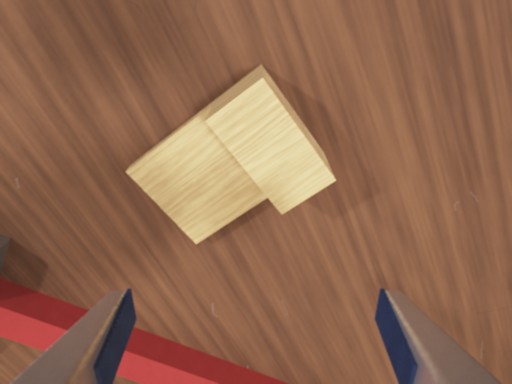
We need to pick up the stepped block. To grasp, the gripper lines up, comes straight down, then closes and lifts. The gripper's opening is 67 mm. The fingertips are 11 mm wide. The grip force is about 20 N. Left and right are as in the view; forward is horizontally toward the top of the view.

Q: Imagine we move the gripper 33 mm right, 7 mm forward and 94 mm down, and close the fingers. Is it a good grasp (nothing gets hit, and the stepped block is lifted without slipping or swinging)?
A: No

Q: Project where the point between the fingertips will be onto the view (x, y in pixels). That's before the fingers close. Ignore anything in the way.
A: (323, 155)

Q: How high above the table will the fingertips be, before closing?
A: 19 mm

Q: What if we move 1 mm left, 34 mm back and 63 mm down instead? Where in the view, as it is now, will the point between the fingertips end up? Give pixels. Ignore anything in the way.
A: (253, 264)

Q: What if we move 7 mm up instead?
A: (255, 322)

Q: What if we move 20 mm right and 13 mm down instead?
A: (319, 273)

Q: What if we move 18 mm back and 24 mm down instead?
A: (255, 294)
